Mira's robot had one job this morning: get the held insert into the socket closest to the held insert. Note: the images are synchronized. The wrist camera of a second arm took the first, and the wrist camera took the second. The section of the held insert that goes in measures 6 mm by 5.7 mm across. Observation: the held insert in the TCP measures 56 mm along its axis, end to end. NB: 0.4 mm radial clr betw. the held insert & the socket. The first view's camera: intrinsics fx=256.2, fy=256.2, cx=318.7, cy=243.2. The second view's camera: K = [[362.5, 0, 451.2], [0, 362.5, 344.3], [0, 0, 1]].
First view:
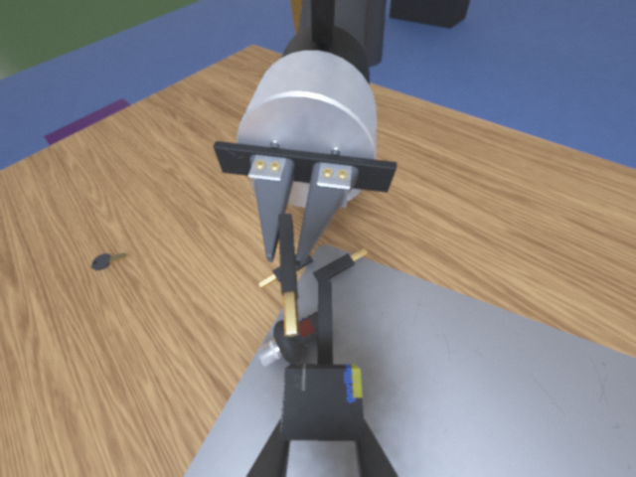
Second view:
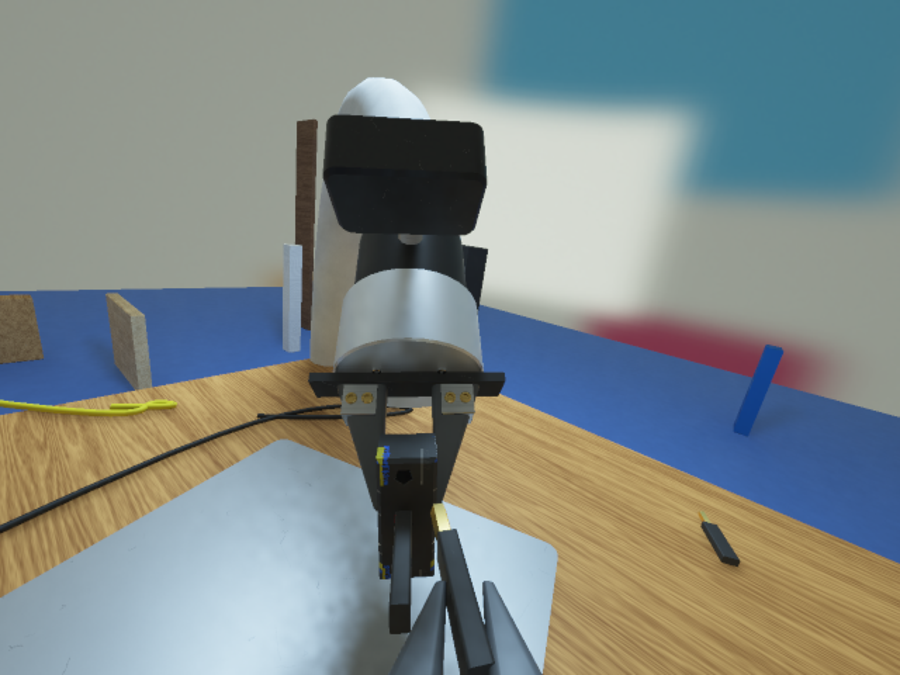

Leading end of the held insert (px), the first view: (292, 334)
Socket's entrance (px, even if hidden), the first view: (325, 366)
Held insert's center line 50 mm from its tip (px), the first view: (286, 231)
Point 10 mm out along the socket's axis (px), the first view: (325, 336)
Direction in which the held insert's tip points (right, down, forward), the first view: [0.11, 0.84, -0.54]
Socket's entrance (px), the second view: (403, 477)
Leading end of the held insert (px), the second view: (438, 508)
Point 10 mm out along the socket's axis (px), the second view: (403, 494)
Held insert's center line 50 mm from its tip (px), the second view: (473, 654)
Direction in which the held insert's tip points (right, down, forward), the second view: [-0.21, -0.29, 0.93]
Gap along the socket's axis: 11.9 mm
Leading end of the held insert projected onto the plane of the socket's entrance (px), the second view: (436, 487)
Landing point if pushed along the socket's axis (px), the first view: (290, 368)
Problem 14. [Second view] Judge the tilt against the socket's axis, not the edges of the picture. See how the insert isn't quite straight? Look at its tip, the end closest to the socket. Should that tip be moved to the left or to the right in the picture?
Right
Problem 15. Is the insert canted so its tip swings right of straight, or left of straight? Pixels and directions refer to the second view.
Left
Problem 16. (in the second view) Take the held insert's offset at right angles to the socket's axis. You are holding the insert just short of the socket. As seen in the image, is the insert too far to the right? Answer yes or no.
Yes
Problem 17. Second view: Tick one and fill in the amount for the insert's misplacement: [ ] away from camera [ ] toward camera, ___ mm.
Away from camera, 5.8 mm
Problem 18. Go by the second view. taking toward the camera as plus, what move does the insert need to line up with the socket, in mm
+5.8 mm
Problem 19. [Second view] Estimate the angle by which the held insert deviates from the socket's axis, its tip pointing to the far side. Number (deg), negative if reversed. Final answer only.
0
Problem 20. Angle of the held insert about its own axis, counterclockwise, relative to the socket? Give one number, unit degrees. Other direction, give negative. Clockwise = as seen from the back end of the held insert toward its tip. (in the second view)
+1
